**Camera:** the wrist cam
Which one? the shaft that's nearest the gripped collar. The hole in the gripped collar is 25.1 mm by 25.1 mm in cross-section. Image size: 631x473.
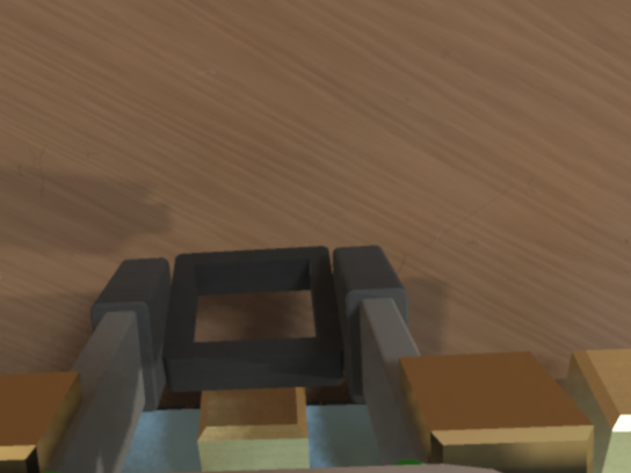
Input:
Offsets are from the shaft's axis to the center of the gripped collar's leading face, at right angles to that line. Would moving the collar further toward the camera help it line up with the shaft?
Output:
Yes
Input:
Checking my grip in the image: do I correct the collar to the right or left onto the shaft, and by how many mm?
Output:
Left, 1.7 mm
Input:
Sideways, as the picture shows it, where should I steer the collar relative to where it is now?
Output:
Further left
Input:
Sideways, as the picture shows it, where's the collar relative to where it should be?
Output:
Too far right
